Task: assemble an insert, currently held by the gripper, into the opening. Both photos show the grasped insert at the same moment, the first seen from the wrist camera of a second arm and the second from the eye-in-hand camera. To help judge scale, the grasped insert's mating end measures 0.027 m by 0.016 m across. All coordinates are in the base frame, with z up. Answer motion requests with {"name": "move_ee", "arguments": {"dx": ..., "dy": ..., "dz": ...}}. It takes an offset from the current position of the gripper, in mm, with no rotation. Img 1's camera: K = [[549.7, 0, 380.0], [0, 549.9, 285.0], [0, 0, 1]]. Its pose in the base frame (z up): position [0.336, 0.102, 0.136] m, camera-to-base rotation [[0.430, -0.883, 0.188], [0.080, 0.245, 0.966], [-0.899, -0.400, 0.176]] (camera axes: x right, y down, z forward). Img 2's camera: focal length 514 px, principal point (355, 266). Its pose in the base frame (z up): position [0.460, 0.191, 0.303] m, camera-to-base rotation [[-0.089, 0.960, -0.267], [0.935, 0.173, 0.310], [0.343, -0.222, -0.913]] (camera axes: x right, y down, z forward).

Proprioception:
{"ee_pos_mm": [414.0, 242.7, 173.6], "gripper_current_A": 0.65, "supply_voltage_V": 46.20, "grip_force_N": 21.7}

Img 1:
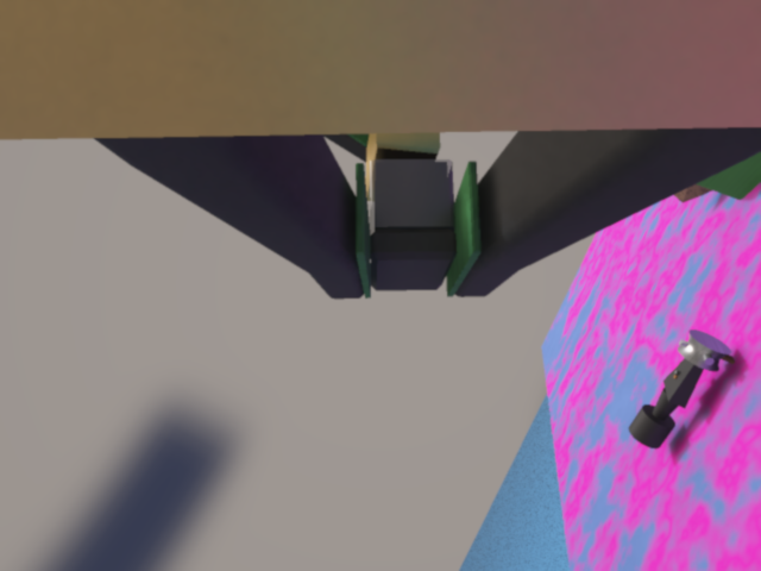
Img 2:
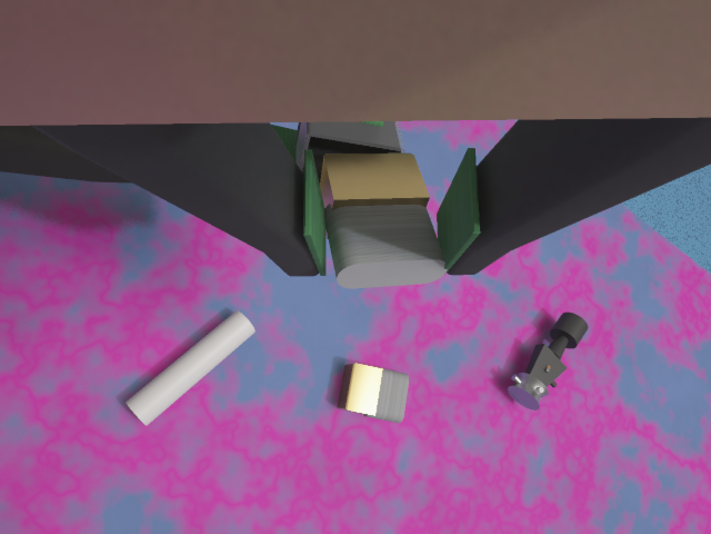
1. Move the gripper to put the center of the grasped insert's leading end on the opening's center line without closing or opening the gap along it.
{"name": "move_ee", "arguments": {"dx": 1.0, "dy": -3.6, "dz": -1.8}}
